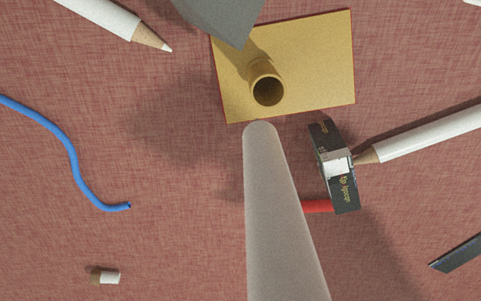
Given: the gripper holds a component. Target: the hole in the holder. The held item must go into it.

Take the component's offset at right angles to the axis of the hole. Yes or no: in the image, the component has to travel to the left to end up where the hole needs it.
No
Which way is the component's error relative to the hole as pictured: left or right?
Left
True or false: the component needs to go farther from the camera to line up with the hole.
False
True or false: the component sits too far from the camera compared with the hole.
True
